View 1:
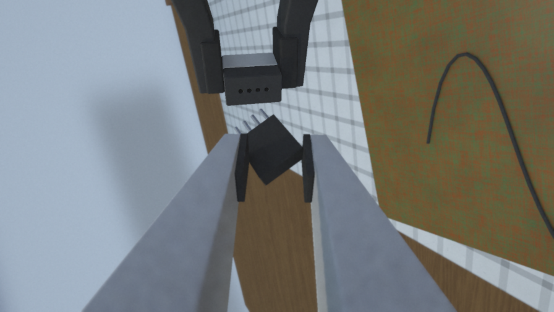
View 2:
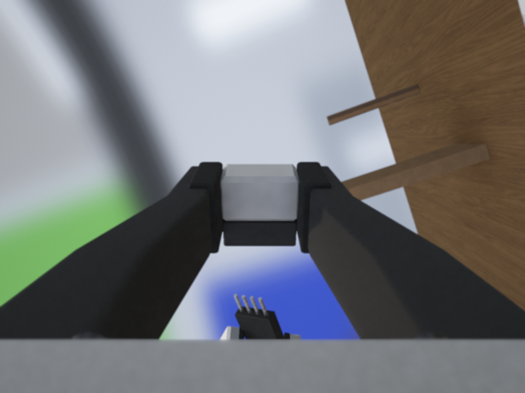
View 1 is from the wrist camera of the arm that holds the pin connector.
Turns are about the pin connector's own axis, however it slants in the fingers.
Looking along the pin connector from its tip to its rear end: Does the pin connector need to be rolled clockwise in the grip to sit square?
No

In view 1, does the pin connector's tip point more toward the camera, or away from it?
Away
